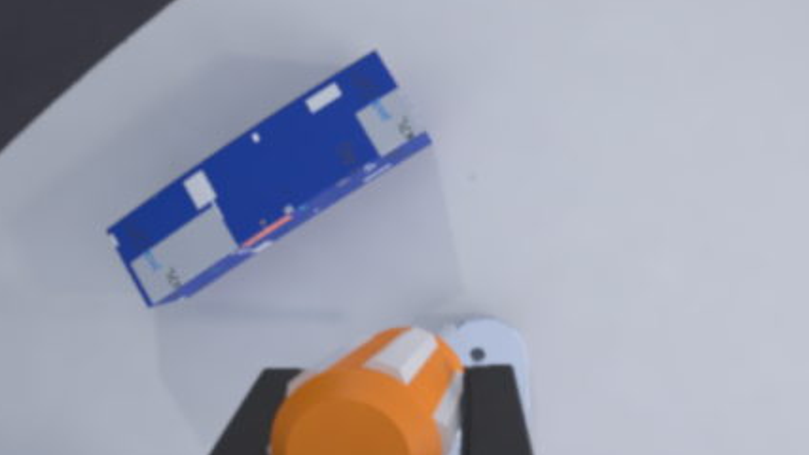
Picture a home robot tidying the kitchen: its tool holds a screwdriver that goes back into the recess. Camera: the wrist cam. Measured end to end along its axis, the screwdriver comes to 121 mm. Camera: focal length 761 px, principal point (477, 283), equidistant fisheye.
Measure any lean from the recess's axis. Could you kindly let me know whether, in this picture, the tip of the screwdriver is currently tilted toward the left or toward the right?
The tip is tilted toward the right.

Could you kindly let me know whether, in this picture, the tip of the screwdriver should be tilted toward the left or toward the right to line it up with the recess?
The tip should be tilted toward the left.

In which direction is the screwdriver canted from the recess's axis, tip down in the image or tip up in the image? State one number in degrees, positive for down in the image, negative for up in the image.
0

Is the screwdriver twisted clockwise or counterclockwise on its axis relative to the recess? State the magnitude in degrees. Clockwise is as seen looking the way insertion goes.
Unclear from this view: somewhere between 26° clockwise and 4° counterclockwise. A closer look or another angle would help.

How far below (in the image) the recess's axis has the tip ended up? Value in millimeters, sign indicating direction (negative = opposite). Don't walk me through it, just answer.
-8.7
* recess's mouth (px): (477, 354)
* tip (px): (450, 331)
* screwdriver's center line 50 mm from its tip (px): (426, 362)
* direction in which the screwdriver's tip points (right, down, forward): [0.07, -0.07, 1.00]

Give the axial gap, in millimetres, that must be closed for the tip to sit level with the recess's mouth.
Can't tell exactly when looking along the axis: about 3 to 26 mm. A side view would settle it.
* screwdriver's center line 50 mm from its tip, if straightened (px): (439, 364)
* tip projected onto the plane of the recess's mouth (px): (452, 325)
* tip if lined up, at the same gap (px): (476, 362)
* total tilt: 3°
